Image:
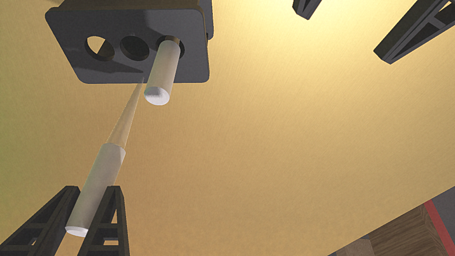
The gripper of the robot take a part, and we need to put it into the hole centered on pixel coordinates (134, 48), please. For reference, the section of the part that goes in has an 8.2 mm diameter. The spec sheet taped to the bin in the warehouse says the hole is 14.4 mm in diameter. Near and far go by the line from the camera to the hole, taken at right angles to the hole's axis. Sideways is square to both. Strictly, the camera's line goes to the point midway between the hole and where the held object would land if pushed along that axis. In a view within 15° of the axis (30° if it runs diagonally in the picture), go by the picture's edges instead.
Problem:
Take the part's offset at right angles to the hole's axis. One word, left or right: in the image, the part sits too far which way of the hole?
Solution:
right
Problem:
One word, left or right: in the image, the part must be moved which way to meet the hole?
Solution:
left
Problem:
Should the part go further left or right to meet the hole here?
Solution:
left
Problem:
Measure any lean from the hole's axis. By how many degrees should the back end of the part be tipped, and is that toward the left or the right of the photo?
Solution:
1.5°, toward the right.
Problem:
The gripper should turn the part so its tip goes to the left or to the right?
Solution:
So the tip goes to the left.
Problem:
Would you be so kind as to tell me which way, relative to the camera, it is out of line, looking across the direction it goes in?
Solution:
Away from the camera
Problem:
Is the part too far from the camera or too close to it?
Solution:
Too far from the camera, by 12.0 mm.
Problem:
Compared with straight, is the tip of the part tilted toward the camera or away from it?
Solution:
The tip is tilted 5.9° toward the camera.
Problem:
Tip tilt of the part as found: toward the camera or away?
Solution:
As found, the tip is tilted 5.9° toward the camera.
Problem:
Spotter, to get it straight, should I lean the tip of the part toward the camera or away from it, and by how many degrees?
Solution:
Away from the camera, 5.9°
